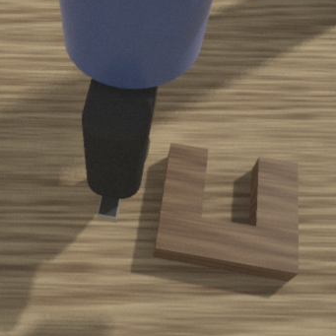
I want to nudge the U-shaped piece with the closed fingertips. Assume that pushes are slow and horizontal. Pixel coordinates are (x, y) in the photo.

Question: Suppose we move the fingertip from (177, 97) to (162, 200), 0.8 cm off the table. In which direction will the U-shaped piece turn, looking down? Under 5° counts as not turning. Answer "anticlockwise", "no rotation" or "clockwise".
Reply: anticlockwise
